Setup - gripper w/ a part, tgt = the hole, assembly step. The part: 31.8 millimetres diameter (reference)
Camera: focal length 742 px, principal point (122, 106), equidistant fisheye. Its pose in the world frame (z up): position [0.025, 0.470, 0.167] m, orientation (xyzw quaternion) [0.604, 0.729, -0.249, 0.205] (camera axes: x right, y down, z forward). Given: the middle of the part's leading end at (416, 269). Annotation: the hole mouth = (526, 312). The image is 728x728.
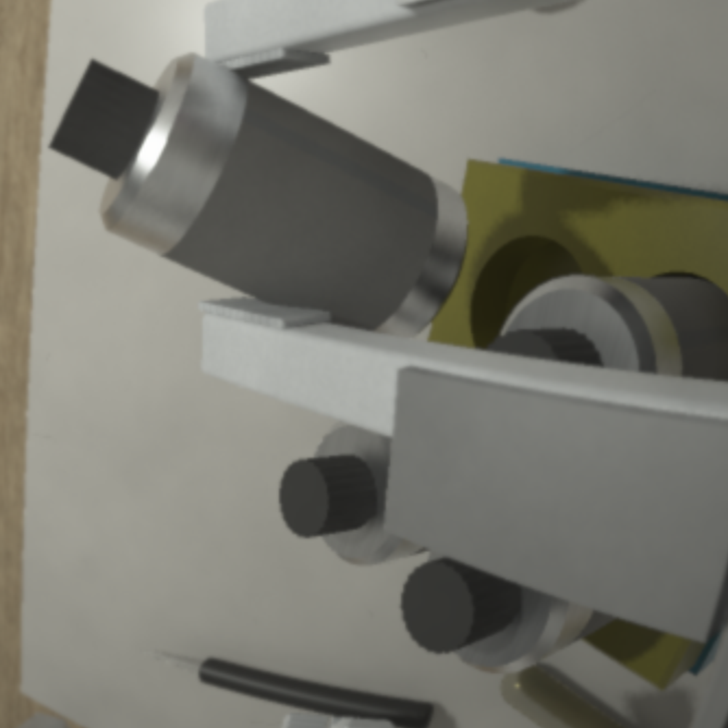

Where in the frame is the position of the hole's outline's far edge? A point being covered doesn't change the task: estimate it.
(470, 309)

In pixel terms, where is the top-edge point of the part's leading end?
(440, 198)

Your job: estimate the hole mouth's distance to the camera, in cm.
17.5 cm

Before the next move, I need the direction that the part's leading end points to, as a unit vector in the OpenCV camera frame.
[0.90, 0.44, 0.08]

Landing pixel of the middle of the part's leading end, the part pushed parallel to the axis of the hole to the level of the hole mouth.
(553, 276)

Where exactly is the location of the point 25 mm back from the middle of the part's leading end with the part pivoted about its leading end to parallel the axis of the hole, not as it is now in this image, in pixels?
(307, 261)

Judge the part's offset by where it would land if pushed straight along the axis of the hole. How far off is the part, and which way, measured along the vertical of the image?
7.9 mm toward the top

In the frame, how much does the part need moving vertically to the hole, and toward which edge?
7.9 mm, toward the bottom edge

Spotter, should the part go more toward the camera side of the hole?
No

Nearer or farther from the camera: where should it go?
farther

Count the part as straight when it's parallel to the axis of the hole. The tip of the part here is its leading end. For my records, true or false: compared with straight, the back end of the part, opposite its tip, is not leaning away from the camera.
False

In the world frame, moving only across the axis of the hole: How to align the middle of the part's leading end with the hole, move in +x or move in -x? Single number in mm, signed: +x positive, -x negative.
9.3

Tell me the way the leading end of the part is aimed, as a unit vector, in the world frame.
[0.26, 0.72, -0.65]

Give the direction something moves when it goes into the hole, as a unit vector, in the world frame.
[0.00, 0.52, -0.86]
